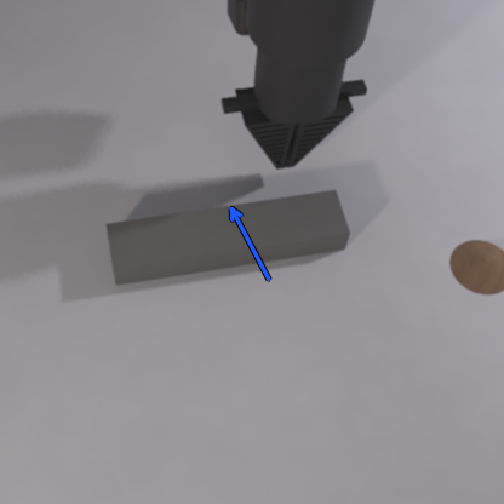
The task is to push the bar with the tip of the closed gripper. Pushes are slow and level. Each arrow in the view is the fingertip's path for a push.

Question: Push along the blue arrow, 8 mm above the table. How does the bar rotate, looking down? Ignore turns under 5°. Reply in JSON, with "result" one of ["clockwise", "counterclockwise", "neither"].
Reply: {"result": "counterclockwise"}
